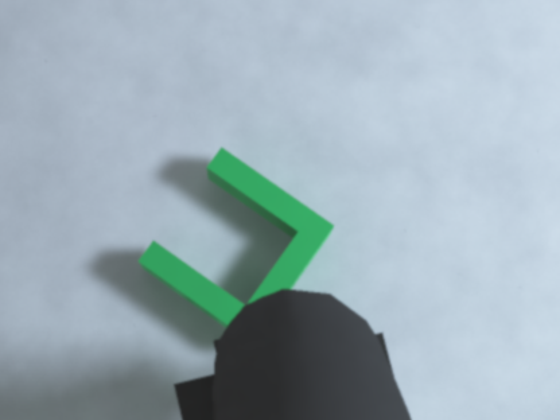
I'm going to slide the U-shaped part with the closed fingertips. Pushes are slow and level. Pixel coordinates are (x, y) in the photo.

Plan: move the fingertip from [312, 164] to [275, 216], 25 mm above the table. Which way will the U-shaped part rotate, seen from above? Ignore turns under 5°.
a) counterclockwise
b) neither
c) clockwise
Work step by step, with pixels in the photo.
In the photo, it goes mostly down.
The center of mass is at [247, 255].
The push's line passes through the center of mass.
Pushing down, through the center of mass, slides it with almost no turn.
Answer: b
